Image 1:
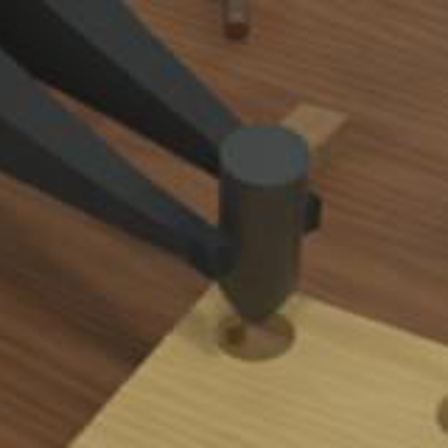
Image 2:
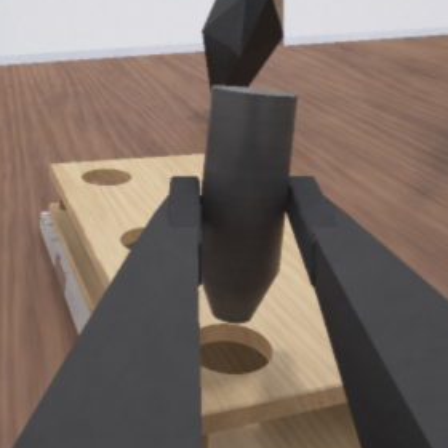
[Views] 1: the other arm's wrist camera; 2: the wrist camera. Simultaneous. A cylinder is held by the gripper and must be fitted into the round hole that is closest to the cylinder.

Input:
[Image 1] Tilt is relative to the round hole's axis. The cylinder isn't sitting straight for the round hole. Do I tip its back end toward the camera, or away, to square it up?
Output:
Away
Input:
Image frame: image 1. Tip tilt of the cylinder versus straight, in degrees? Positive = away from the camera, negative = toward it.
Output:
+8°
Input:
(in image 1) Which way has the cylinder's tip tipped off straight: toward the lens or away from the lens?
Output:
Away from the lens, by 8°.
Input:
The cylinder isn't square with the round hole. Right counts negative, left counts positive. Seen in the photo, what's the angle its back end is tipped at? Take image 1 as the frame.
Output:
-3°
